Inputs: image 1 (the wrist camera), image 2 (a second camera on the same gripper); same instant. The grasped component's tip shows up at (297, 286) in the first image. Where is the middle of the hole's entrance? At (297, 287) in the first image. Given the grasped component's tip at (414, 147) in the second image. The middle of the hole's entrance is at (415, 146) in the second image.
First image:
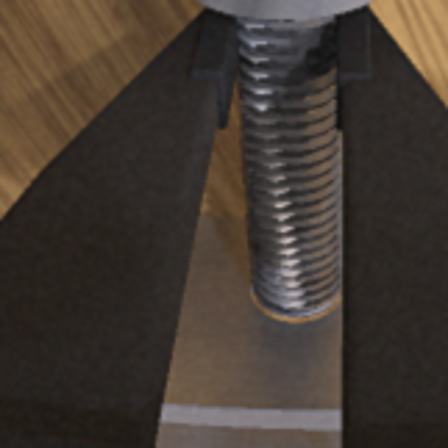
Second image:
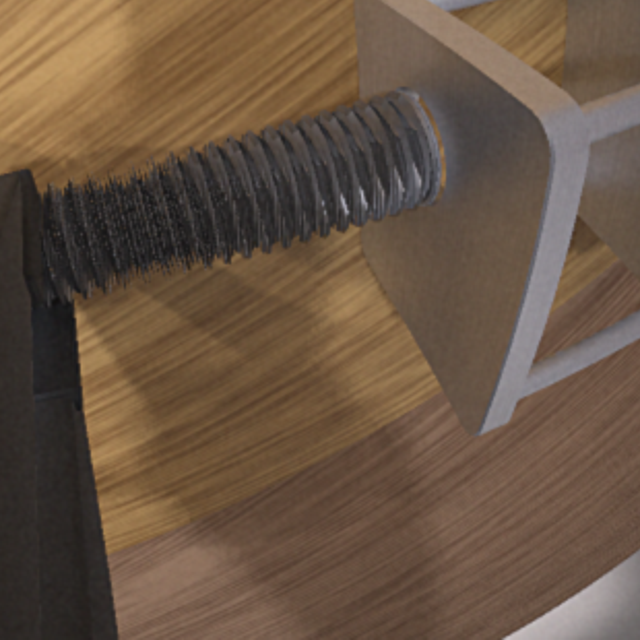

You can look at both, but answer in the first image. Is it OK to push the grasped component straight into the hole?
Yes. It's lined up and straight, so guide it straight in.
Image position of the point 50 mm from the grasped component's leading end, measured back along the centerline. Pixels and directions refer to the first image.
(291, 104)
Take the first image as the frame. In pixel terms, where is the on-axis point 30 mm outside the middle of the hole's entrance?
(293, 186)
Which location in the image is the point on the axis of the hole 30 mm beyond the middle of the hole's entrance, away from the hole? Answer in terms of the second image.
(248, 194)
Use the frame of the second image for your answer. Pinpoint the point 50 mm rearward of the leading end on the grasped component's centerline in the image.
(124, 227)
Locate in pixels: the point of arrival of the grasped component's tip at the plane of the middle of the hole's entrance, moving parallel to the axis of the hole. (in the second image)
(415, 147)
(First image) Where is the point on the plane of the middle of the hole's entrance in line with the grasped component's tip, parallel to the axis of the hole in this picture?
(297, 287)
